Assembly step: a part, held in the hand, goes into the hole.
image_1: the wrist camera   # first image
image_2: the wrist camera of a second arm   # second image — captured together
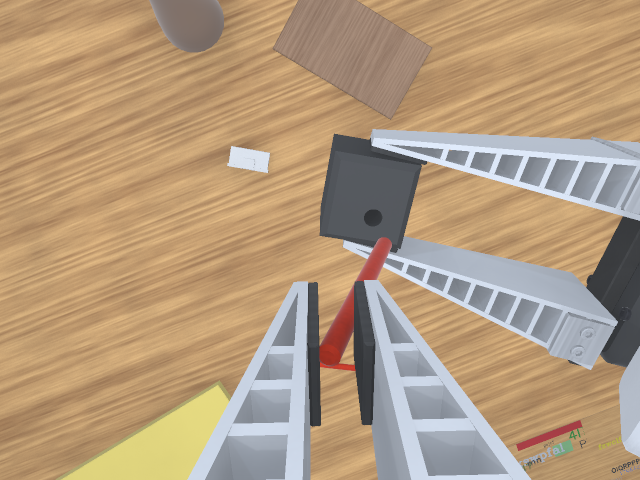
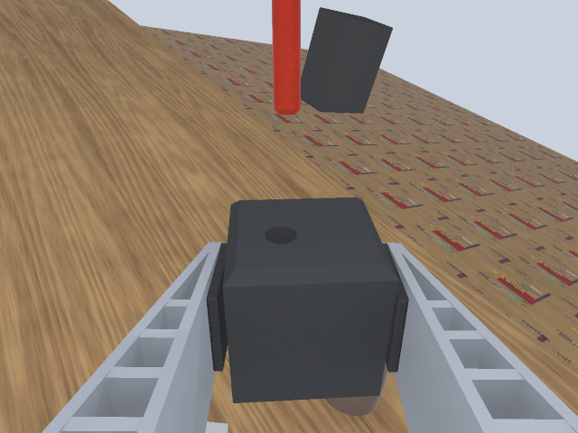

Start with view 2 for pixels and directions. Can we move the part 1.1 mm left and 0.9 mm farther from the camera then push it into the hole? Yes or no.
No. Swing the part's tail end 16 deg closer to the camera, pivoting on its leading end. Then make that move, and push it straight in.
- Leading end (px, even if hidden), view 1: (384, 243)
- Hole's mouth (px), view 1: (373, 217)
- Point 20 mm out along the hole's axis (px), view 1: (379, 240)
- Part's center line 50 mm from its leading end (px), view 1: (343, 324)
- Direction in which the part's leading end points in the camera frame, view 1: [0.29, -0.31, 0.90]
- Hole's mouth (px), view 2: (280, 234)
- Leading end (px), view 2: (287, 114)
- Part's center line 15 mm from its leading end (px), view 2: (286, 17)
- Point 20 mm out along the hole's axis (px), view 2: (280, 138)
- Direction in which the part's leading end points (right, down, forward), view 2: [0.01, 0.97, 0.24]
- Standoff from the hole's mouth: 24.5 mm
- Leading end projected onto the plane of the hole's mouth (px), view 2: (286, 237)
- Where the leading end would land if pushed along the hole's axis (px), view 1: (376, 215)

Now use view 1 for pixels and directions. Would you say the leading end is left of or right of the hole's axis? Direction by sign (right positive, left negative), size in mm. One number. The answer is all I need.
1.4

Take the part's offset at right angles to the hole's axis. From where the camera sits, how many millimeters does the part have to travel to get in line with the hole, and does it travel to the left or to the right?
1.4 mm, to the left
